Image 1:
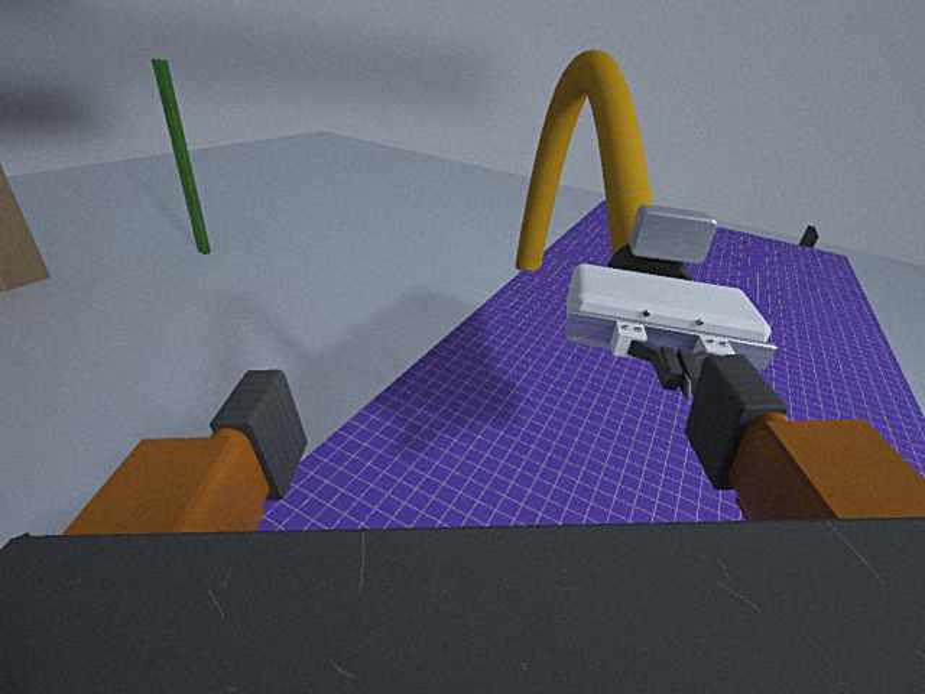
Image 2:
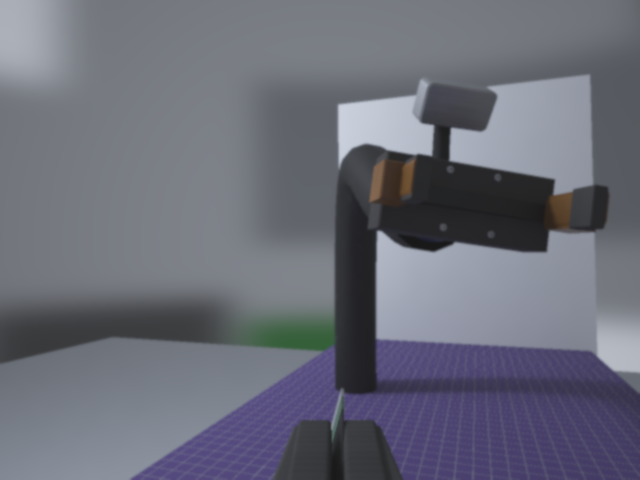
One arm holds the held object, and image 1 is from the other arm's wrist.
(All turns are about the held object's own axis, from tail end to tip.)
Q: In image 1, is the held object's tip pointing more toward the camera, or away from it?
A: Toward

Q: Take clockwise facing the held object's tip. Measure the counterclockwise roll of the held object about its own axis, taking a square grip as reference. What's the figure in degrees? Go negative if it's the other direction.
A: 15

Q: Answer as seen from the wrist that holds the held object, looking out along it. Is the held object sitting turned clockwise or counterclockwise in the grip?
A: Clockwise
